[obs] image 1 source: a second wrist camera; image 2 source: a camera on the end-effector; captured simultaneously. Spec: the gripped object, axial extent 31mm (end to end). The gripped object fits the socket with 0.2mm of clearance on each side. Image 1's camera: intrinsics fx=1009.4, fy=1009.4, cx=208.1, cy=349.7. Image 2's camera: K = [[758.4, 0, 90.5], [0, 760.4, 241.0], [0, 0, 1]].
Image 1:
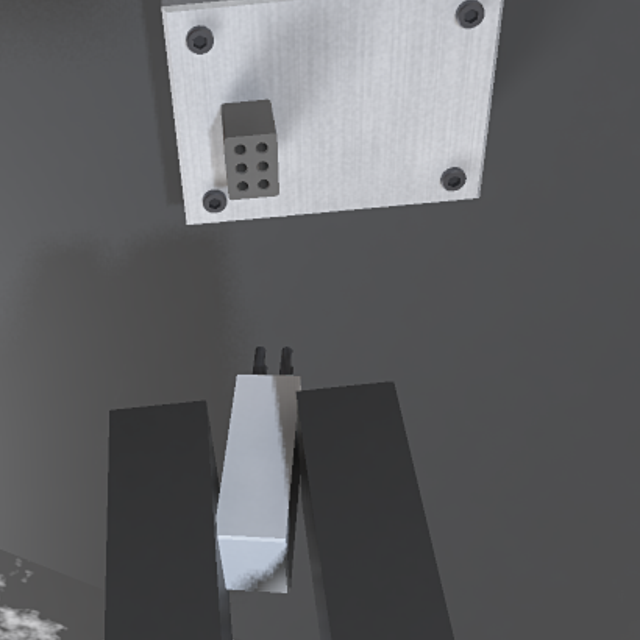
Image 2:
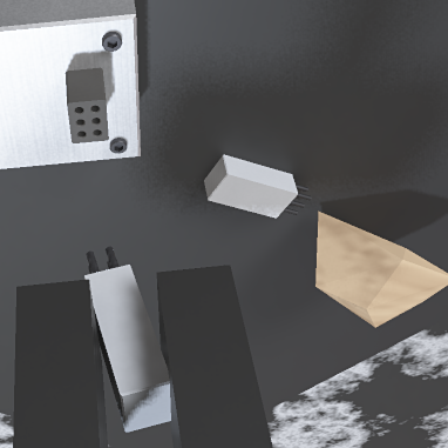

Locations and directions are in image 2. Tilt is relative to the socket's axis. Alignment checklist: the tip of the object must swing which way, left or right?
right

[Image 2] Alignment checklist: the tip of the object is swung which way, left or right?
left

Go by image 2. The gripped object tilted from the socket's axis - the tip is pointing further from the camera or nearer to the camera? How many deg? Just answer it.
further, 4°

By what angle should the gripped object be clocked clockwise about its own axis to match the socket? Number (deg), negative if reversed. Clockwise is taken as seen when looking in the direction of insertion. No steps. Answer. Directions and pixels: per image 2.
1

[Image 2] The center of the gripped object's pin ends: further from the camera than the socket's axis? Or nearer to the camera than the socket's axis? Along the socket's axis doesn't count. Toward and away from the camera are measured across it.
nearer

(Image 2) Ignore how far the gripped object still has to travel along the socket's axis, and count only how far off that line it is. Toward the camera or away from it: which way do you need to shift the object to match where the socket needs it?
Away
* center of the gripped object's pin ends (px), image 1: [275, 367]
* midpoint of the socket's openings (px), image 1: [252, 167]
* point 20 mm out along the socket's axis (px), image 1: [262, 241]
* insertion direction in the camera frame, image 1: [-0.04, -0.68, 0.73]
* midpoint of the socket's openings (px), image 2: [88, 122]
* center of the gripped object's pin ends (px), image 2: [101, 264]
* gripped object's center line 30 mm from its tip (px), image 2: [147, 405]
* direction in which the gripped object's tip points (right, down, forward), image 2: [-0.23, -0.70, 0.68]
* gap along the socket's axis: 43 mm
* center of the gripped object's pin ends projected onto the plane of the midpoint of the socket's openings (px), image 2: [88, 107]
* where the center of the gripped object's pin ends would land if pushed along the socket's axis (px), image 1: [251, 188]
